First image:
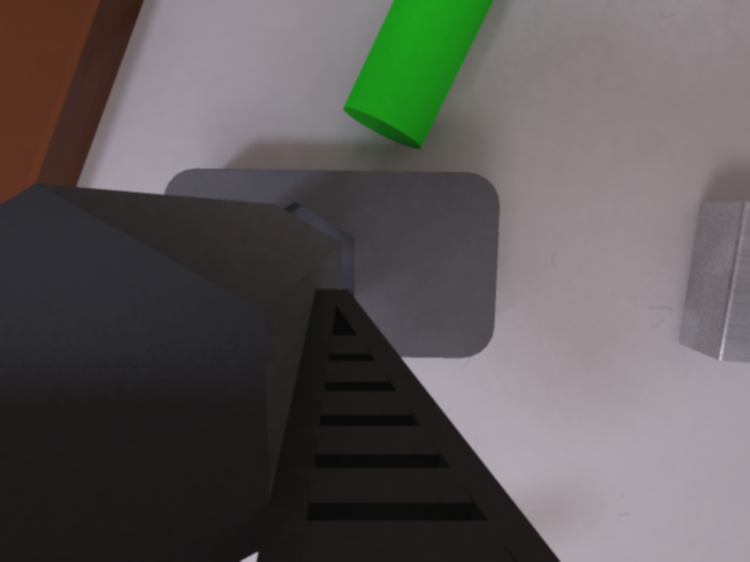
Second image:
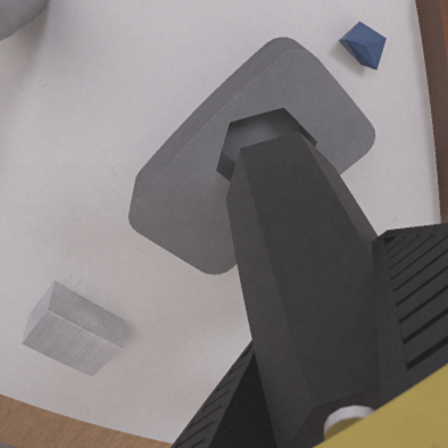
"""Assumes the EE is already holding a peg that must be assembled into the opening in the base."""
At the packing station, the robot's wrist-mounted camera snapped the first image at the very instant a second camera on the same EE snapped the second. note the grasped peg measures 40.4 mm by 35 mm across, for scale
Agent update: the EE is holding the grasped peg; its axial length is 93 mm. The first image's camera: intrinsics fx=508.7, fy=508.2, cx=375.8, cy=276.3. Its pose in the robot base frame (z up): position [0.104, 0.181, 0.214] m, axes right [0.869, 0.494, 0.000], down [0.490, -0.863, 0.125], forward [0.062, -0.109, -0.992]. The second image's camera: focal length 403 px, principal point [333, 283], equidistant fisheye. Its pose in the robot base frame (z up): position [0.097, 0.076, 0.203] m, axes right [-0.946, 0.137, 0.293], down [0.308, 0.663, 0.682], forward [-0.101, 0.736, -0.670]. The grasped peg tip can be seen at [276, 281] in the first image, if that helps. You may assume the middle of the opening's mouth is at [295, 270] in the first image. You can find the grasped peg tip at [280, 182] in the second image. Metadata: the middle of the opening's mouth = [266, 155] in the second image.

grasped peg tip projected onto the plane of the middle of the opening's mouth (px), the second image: [269, 153]
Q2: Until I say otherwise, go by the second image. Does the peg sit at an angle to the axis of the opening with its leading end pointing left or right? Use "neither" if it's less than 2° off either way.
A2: neither
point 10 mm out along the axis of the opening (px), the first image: [289, 274]
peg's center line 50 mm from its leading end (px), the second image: [318, 278]
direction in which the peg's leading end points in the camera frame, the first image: [0.00, -0.13, 0.99]
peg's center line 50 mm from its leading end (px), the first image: [217, 320]
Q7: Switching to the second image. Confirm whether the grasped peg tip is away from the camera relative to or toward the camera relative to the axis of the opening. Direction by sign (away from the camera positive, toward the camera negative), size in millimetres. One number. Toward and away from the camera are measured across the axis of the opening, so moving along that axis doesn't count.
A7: 0
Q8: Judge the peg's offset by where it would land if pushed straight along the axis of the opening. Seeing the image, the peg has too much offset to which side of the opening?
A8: The right
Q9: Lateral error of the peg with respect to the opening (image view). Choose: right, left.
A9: Right
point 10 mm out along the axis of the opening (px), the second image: [271, 166]
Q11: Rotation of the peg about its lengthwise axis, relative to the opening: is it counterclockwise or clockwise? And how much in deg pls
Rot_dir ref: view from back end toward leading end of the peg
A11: counterclockwise, 1°
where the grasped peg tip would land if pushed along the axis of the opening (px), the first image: [291, 270]
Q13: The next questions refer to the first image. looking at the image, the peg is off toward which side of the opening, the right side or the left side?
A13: the left side
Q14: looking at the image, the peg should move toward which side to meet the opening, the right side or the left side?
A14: the right side
